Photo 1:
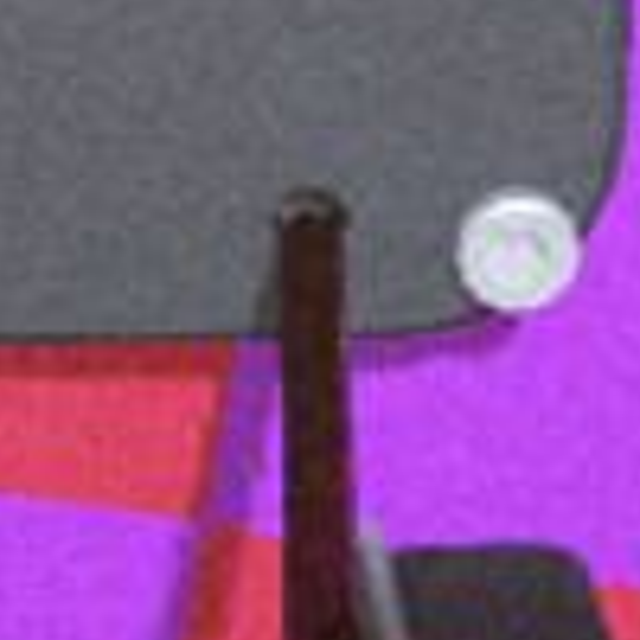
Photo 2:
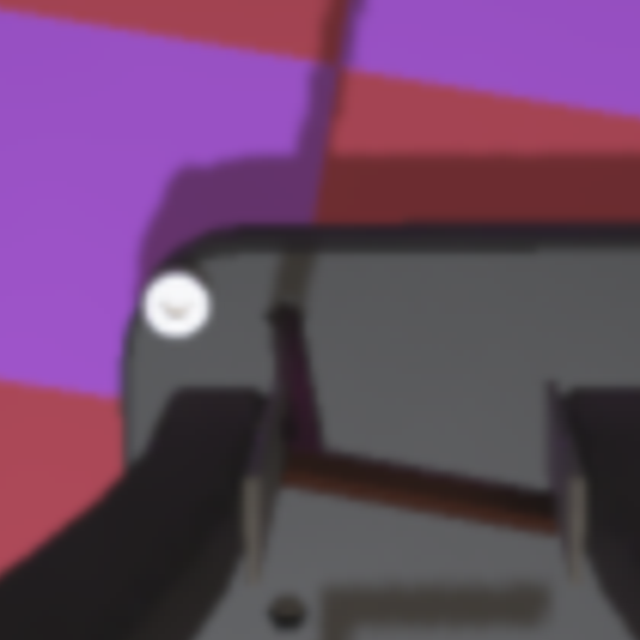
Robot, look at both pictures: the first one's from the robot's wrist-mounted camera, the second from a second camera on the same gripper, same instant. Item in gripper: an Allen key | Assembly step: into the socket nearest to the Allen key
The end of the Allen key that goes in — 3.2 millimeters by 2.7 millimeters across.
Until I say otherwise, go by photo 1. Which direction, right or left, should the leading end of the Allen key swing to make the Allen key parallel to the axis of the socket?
Left
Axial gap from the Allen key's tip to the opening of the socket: 1.8 mm
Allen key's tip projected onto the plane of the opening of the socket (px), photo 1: (308, 222)
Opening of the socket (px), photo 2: (285, 314)
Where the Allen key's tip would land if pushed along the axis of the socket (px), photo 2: (286, 314)
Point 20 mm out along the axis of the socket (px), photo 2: (278, 364)
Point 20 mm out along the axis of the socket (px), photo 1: (343, 412)
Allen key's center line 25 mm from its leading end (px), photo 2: (295, 382)
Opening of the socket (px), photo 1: (310, 221)
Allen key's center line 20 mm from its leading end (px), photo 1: (317, 432)

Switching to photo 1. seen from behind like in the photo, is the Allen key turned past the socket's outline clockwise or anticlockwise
clockwise

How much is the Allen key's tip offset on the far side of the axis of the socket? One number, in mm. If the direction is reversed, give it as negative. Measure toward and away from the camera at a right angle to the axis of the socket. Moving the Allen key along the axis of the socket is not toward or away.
0.1
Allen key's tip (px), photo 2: (285, 317)
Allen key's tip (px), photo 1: (311, 238)

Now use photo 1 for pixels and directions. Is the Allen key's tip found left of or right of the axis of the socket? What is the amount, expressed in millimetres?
0.1 mm left
